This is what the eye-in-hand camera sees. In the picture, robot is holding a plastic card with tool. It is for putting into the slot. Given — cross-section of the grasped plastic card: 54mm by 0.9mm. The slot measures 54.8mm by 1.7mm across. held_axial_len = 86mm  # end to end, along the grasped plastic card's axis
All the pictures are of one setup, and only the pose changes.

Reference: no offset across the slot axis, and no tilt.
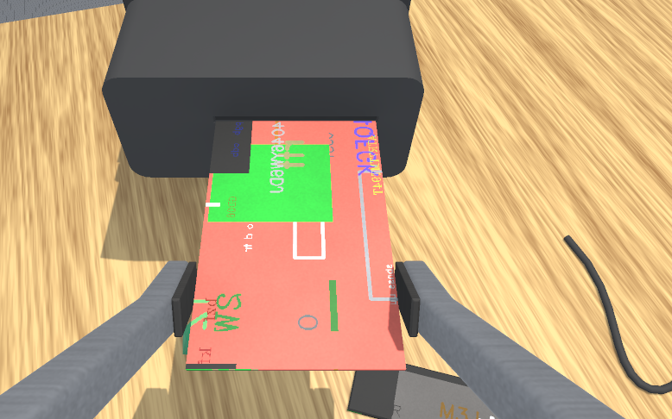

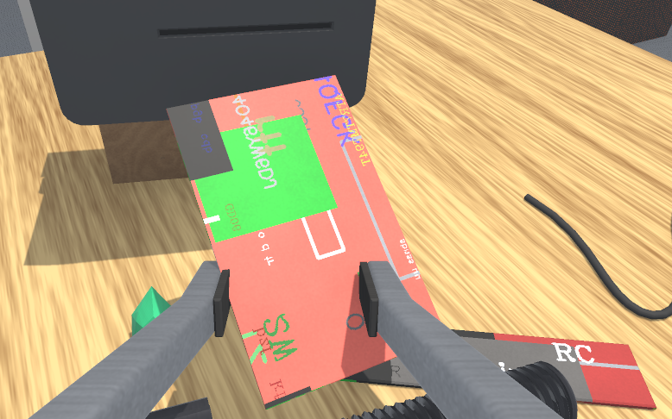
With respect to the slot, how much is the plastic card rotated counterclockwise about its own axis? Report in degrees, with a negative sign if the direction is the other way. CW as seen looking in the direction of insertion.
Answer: -4
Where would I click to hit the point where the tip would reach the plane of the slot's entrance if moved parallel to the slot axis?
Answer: [247, 60]
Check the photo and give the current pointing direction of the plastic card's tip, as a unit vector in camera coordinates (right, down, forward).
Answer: [-0.34, -0.91, 0.25]

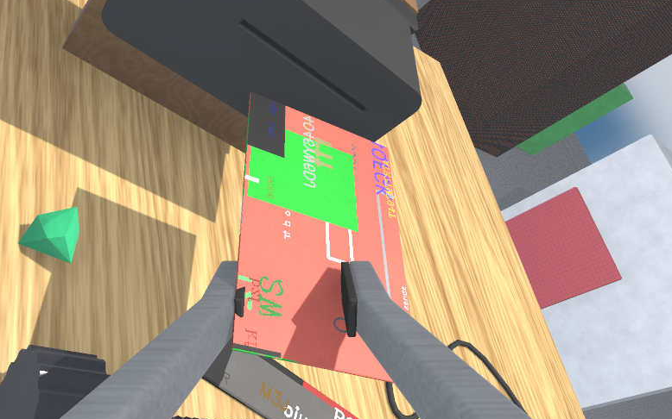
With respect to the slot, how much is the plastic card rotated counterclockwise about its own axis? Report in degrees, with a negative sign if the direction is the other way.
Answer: +11
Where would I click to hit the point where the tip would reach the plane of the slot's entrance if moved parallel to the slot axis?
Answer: [322, 97]
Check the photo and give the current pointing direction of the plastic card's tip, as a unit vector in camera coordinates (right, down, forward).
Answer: [0.00, -0.80, 0.59]
